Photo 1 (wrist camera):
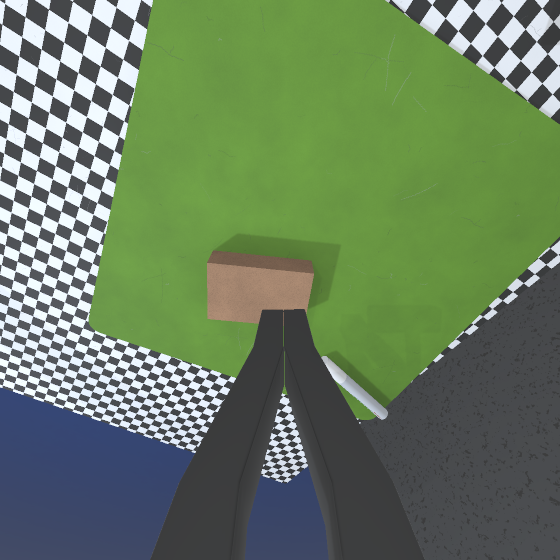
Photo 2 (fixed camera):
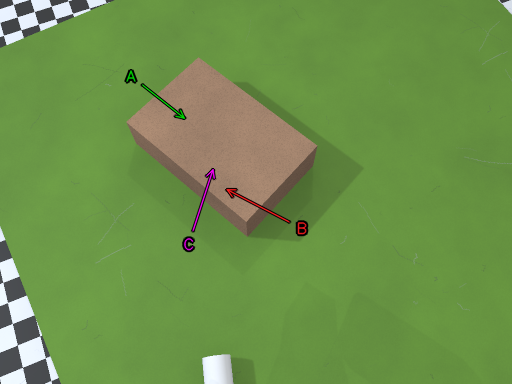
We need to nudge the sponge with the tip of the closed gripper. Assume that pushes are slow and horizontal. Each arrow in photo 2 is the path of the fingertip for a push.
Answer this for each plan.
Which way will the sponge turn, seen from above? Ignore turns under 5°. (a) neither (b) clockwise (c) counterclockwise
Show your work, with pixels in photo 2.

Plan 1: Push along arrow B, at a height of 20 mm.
Center of mass: (222, 144)
Path: (289, 221) to (227, 189)
Looking along the push, its line passes 28 mm left of the center of mass.
Pushing on the left turns it clockwise.
Answer: b
